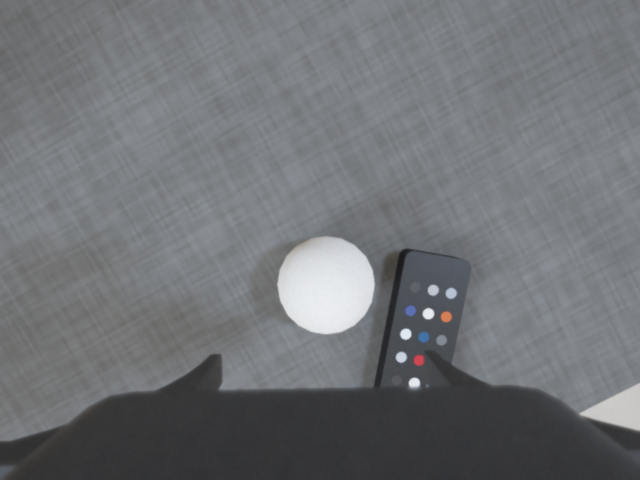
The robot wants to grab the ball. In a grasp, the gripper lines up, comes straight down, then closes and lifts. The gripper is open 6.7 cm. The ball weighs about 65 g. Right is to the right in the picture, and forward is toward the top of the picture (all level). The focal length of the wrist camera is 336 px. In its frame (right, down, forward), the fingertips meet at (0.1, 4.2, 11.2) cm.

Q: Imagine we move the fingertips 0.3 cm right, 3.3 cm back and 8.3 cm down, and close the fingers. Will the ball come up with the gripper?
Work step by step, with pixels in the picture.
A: Open fingertips: (269, 357) and (383, 355)
Their height above the table: 4.3 cm
Way in: clear.
Between the pads: nothing. They close 1.0 cm to the side of it.
Answer: No.

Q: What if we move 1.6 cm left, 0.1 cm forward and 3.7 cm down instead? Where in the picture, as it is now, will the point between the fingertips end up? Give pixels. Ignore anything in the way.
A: (285, 326)

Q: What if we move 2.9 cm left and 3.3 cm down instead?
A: (254, 331)
